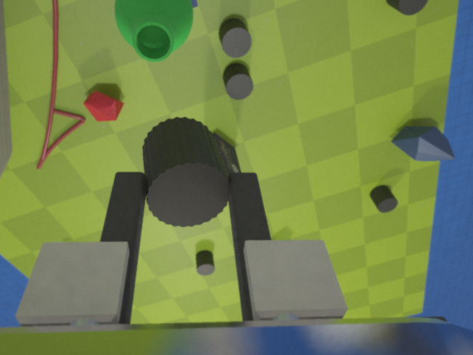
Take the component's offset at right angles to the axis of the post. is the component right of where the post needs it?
yes
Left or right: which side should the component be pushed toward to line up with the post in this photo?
left
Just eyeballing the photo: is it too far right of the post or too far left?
It's too far right.
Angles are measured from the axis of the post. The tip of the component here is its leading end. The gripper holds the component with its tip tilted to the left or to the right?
The tip is tilted to the left.
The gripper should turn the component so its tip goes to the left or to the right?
So the tip goes to the right.
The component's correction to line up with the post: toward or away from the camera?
Toward
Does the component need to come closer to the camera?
Yes.
